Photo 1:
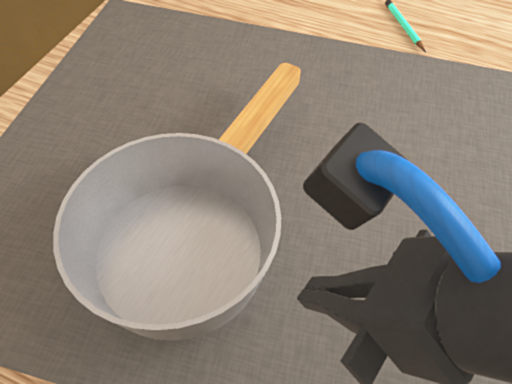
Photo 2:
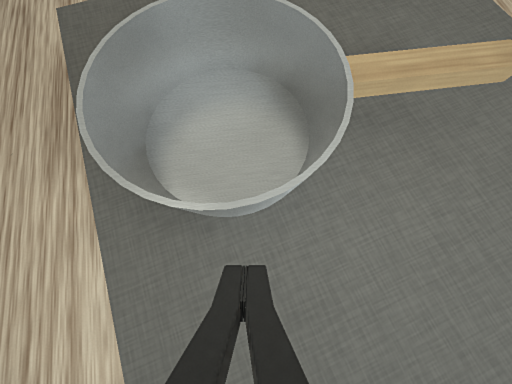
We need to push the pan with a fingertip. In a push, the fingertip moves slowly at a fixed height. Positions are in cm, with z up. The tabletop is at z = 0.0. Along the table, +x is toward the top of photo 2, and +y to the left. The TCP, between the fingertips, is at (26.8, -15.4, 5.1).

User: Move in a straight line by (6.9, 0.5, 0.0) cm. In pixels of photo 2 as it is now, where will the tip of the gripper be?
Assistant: (238, 149)

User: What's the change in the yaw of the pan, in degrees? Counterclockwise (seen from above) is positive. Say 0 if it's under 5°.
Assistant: 0

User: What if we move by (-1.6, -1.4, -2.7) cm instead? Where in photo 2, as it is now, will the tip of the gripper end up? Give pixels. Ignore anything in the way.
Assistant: (271, 301)

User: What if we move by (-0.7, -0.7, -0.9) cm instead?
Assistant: (259, 288)

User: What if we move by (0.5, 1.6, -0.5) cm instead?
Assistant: (215, 263)

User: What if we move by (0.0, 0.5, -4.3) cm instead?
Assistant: (241, 272)

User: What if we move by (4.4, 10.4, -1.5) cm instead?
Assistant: (79, 197)

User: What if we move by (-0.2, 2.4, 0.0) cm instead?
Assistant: (195, 278)

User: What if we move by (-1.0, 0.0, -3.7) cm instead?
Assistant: (247, 289)

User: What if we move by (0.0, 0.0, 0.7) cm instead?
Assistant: (244, 275)
